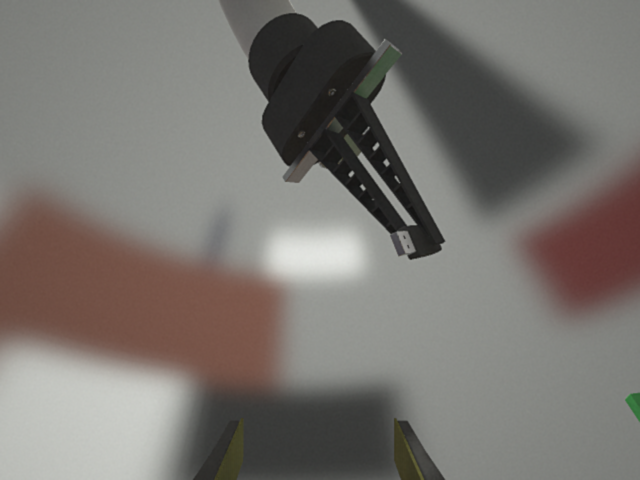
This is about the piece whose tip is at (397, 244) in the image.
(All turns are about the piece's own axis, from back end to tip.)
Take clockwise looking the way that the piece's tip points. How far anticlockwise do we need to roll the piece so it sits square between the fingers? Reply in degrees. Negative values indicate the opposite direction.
-14
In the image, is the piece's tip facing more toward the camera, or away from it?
Toward
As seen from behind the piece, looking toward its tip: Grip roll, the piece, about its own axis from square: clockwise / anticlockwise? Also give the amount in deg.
Anticlockwise, 14°
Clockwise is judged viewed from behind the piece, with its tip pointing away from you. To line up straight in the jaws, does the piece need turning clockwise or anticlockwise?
Clockwise
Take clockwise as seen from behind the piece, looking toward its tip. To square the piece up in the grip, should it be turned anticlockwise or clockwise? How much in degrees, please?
Clockwise, 14°
